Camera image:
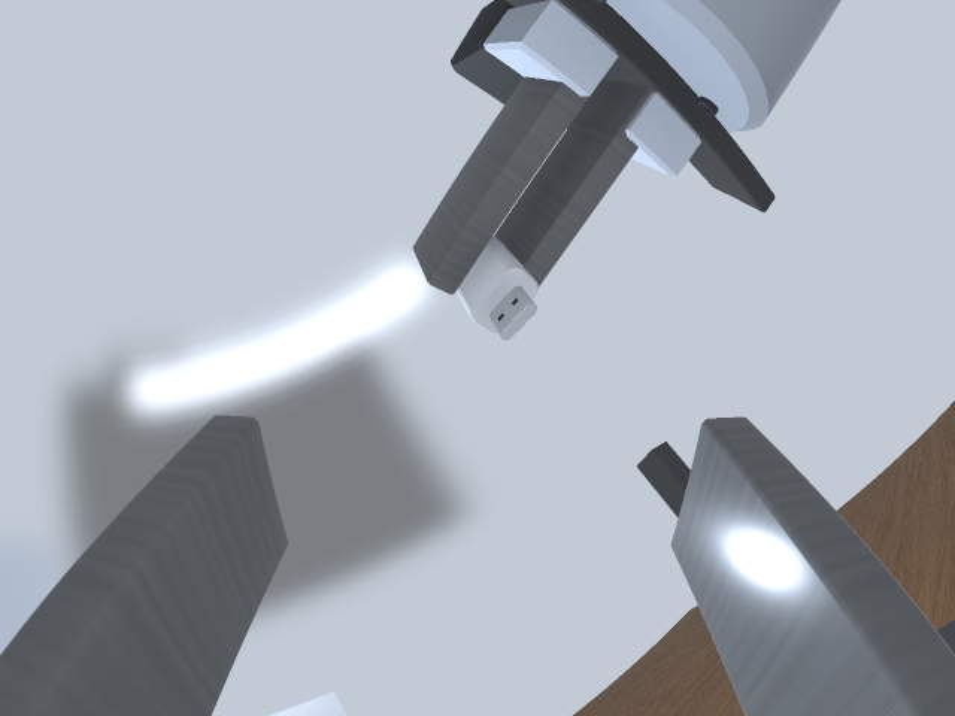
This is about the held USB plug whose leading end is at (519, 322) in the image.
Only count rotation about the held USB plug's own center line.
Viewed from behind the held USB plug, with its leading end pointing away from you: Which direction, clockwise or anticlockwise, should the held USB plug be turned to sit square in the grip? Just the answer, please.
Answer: clockwise
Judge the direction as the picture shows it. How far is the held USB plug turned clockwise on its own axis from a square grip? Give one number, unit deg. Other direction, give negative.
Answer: +9
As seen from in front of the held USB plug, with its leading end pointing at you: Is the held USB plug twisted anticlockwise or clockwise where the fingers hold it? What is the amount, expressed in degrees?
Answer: clockwise, 9 degrees
